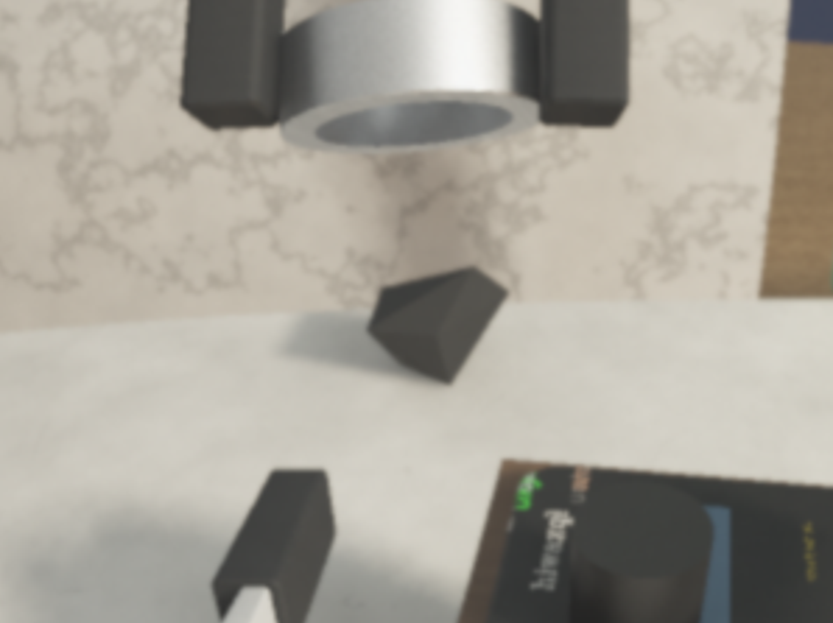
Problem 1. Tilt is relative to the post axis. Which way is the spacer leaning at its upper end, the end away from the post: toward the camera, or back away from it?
Back away from it
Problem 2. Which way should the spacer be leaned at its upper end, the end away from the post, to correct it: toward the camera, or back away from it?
Toward the camera
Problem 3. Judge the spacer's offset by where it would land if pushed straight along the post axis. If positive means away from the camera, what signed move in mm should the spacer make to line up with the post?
-9 mm
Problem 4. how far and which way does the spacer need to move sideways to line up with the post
30 mm right
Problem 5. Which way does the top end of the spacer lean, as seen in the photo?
Left
